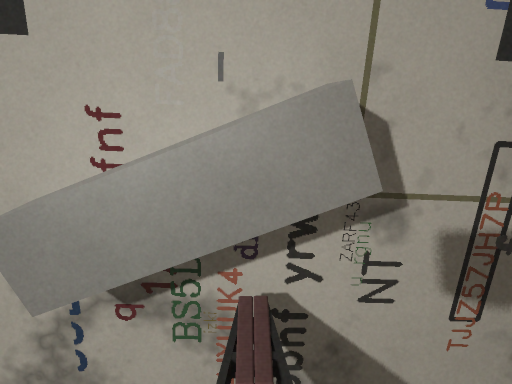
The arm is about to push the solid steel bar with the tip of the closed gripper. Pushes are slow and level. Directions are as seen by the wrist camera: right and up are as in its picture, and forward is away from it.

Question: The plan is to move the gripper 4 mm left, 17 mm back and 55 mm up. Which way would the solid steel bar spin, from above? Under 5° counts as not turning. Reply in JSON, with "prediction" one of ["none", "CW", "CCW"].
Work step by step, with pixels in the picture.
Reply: The push goes from [253, 306] to [241, 170].
In the picture, it goes mostly up.
The center of mass is at [185, 196].
The push's line passes right of the center of mass.
Pushing up, right of the center of mass, turns it counterclockwise.
Answer: {"prediction": "CCW"}

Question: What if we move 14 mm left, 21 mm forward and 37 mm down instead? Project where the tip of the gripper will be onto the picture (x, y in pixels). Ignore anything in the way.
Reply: [224, 365]

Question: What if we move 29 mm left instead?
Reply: [182, 306]

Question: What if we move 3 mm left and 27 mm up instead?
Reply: [244, 242]

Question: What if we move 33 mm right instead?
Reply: [331, 306]

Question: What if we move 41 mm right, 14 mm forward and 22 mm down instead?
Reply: [341, 343]
